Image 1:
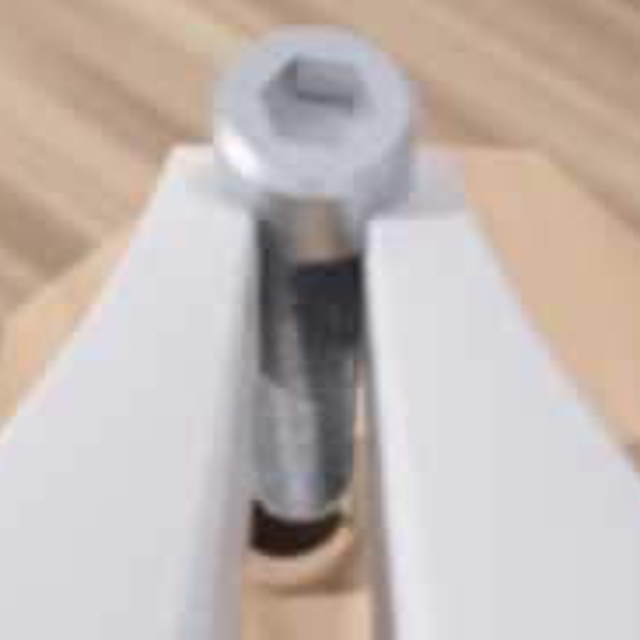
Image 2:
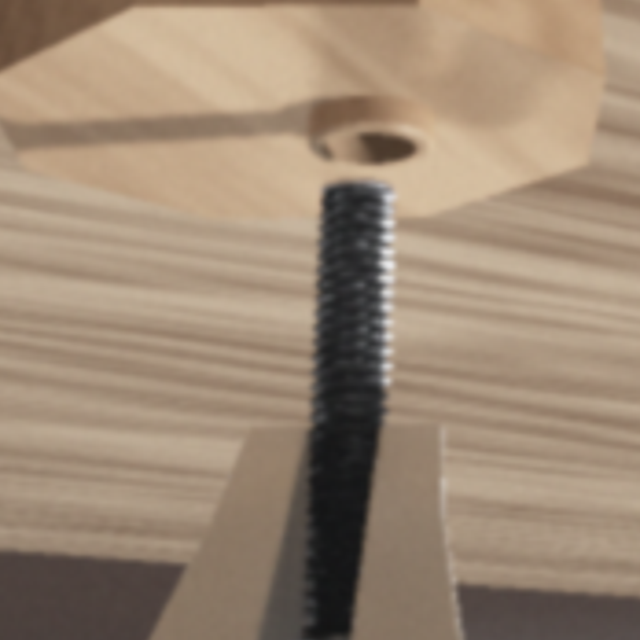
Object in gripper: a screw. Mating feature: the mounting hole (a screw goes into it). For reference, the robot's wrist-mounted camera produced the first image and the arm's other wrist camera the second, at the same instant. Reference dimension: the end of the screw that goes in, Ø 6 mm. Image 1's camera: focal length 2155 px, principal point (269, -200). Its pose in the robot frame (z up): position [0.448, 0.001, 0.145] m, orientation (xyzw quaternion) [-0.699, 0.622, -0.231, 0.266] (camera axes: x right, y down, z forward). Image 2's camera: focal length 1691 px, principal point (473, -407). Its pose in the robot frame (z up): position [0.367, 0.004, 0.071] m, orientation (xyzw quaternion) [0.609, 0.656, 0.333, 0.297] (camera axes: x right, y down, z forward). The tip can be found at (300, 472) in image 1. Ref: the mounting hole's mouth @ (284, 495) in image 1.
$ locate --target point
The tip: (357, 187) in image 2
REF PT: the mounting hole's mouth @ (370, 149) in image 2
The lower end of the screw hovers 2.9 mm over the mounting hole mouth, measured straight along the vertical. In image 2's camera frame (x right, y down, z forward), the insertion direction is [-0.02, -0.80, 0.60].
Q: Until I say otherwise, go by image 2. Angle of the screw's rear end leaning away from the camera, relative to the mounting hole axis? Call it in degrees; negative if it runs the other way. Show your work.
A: Tip at (357, 187)
20 mm back along its center line: (346, 477)
If it were straight, that would be at (350, 475)
The difference has a component of 2.0 px away from the camera
At about 2.63 px/mm, that's 2.0 / 2.63 = 0.8 mm
Its rear end leans asin(0.8 / 20) = 2° that way, so its tip points towards the camera
So: 2
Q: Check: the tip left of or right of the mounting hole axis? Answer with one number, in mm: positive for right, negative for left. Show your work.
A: Tip at (357, 187), mounting hole at (370, 149)
Gap along the axis ≈ 2.9 mm
Pushed straight in, it lands at (358, 150)
Its miss has a component of 11.7 px left
Scale that way ≈ 12.81 px/mm
Offset = 11.7 / 12.81 = 0.9 mm
So: -0.9
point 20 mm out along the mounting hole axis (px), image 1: (282, 329)
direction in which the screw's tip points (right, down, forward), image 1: [-0.01, 0.69, 0.73]
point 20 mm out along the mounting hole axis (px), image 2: (364, 429)
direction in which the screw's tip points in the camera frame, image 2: [0.00, -0.82, 0.57]
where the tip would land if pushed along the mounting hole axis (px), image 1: (300, 494)
